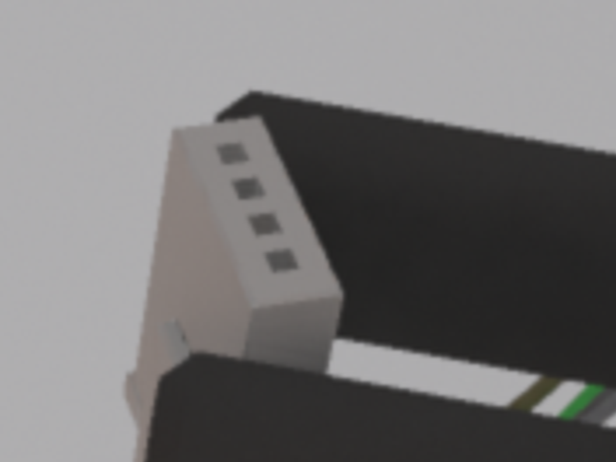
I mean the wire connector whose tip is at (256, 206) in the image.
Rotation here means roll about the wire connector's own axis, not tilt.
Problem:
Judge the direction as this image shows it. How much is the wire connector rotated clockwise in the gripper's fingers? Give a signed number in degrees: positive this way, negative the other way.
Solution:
-26
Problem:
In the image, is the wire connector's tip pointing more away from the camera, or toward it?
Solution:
toward
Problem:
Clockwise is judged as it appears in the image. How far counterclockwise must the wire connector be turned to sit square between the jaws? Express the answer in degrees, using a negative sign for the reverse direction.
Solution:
-26
